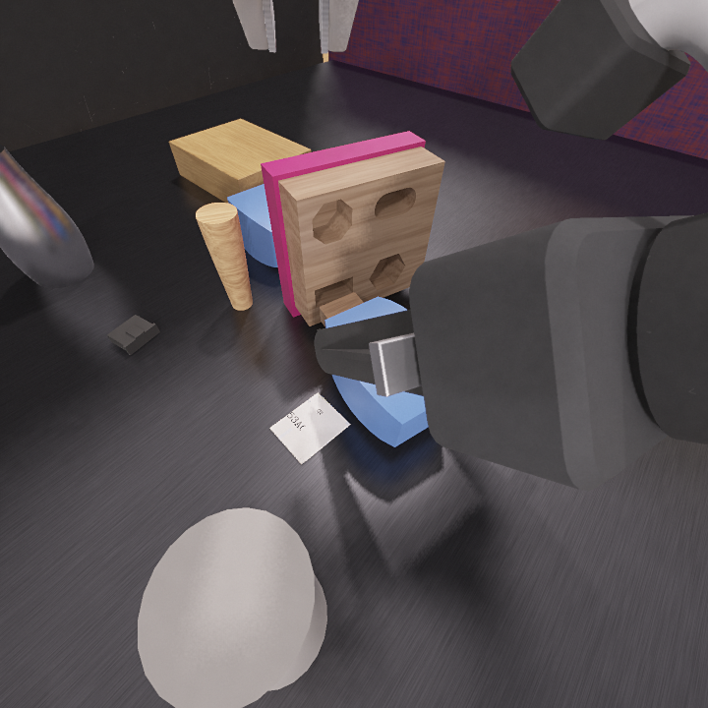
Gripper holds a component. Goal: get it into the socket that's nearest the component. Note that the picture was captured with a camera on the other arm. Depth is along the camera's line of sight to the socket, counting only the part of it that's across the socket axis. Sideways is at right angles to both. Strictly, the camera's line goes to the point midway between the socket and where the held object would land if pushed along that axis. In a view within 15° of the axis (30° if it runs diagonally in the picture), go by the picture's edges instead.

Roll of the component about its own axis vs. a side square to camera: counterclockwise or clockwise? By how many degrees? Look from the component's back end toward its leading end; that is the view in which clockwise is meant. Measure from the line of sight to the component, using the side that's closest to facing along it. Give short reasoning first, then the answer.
Across its leading end, its midline runs from [320, 312] to [353, 298]
Square to the camera, that would run from [321, 317] to [352, 293]
So it's rolled about 24° clockwise
Final answer: Clockwise, 24 degrees

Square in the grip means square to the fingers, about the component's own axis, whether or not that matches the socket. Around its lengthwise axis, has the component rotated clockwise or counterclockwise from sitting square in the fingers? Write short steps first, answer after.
Across its leading end, its midline runs from [320, 312] to [353, 298]
Square in the fingers, that would run from [320, 308] to [352, 302]
So it's rolled about 16° counterclockwise
Final answer: Counterclockwise

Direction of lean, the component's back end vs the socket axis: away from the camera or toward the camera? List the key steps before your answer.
If it were straight, the component would be seen about 50° from end-on
It's seen about 54° from end-on
Its back end leans 54 - 50 = 4° away from the camera, so its leading end points toward the camera
Final answer: Away

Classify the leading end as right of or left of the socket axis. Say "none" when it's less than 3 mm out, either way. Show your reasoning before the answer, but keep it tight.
Leading end at [336, 305], socket at [334, 292]
Gap along the axis ≈ 11.4 mm
Pushed straight in, it lands at [328, 294]
Its miss has a component of 6.4 px left
Scale that way ≈ 1.55 px/mm
Offset = 6.4 / 1.55 = 4.1 mm
Final answer: Left
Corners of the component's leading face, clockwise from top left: [319, 306], [353, 292], [353, 304], [320, 318]
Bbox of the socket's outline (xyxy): [314, 276, 353, 307]
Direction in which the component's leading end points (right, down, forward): [-0.52, -0.70, 0.48]
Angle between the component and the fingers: 46 degrees
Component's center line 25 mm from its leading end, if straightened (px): [357, 331]
